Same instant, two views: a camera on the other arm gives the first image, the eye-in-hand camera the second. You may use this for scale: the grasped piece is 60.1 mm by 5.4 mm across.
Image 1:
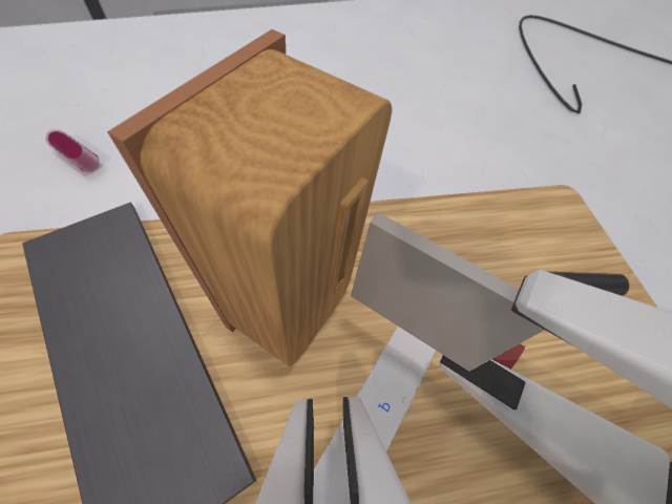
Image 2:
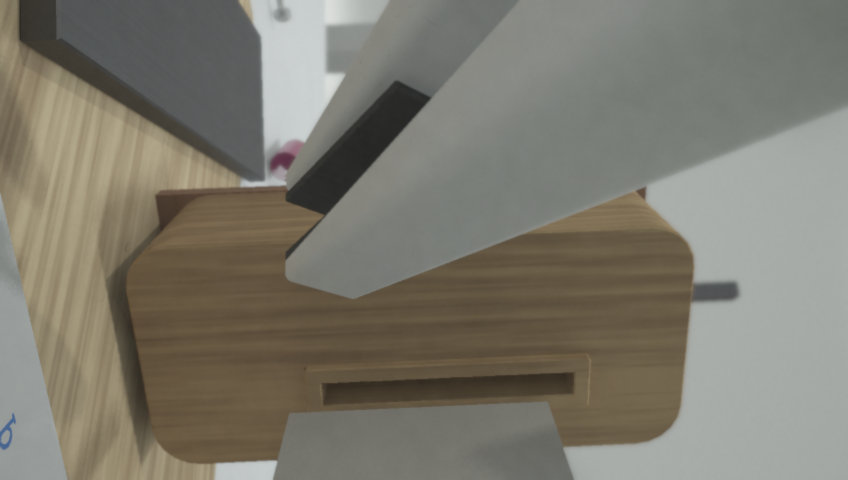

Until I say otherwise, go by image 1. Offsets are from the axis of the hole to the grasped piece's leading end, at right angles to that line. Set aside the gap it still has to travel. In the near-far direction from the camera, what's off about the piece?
It's too far from the camera.
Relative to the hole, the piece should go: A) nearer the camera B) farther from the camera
A
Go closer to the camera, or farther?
Closer.
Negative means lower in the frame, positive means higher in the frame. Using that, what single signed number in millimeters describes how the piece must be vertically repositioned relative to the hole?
+0.8 mm
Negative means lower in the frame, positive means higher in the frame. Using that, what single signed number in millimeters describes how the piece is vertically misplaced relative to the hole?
-0.8 mm
